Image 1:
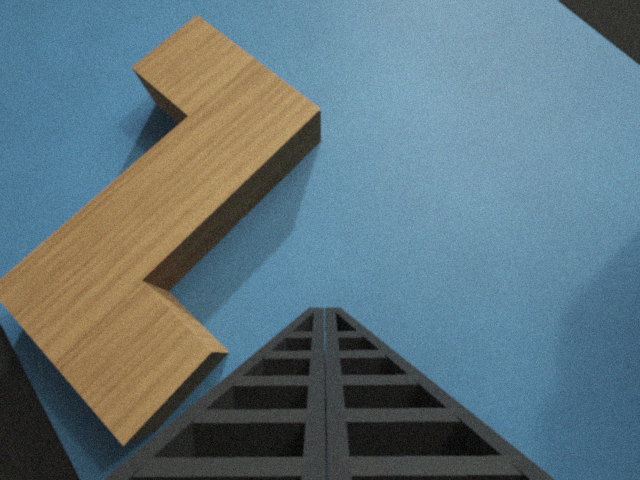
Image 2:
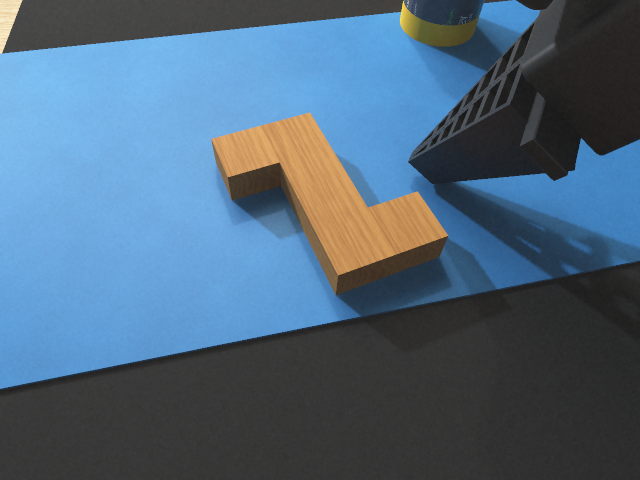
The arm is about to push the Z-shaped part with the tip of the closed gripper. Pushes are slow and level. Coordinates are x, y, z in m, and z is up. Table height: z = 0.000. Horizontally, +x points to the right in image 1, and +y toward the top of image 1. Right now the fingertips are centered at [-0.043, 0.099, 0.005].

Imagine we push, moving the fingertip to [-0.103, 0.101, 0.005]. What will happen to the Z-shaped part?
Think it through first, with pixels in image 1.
The push goes from [324, 337] to [105, 332].
In image 1, it goes mostly left.
The center of mass is at [178, 204]. Projected to the push's height, it's at [182, 209].
The push's line passes below the center of mass.
Pushing left, below the center of mass, turns it clockwise.
Answer: It slides, and turns clockwise by about 35° (seen from above).

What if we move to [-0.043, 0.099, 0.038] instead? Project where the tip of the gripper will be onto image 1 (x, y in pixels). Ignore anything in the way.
[324, 329]
